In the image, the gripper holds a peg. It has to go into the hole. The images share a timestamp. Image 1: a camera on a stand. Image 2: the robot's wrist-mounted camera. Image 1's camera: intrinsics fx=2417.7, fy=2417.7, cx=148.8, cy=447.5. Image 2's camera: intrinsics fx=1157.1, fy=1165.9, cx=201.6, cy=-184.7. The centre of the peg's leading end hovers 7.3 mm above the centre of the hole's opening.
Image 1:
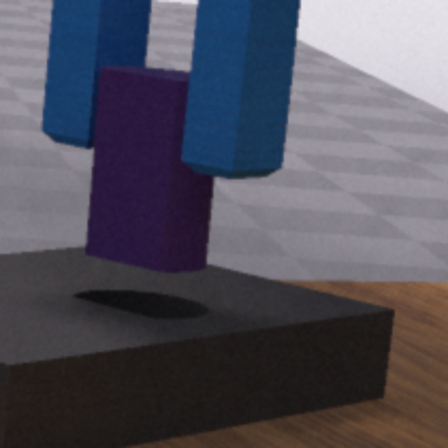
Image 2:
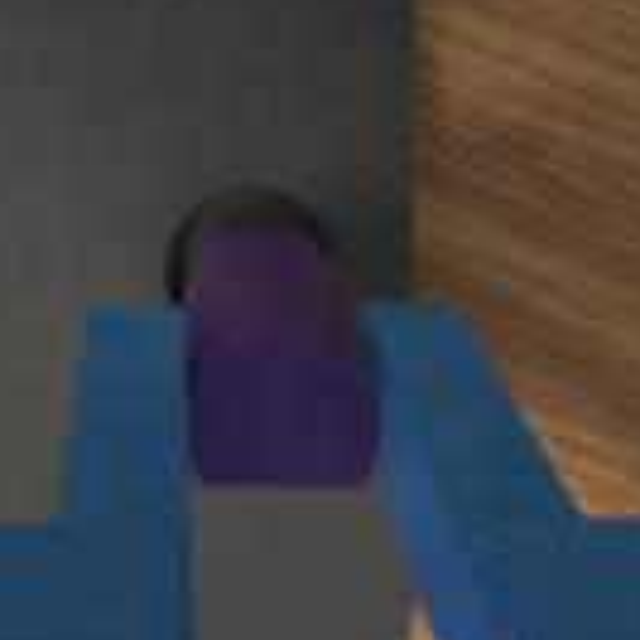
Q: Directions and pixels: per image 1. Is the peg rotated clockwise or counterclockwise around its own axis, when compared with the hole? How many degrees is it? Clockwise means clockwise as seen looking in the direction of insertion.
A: 0°

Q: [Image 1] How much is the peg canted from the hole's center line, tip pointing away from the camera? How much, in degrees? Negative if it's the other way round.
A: -1

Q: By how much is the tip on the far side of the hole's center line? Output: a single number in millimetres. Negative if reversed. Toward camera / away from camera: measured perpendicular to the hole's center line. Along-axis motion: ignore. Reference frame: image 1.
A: -1.4

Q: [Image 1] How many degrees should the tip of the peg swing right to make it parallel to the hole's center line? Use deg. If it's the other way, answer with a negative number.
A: -1

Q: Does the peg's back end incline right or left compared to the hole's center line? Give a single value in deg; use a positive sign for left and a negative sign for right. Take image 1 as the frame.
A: 1
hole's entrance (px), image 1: [141, 303]
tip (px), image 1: [145, 261]
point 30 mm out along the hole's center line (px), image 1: [159, 118]
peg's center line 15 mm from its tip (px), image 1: [153, 167]
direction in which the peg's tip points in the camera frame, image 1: [-0.09, 0.97, 0.24]
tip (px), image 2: [261, 303]
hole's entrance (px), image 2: [250, 272]
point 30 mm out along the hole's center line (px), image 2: [271, 383]
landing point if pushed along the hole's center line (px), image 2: [257, 280]
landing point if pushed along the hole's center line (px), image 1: [140, 305]
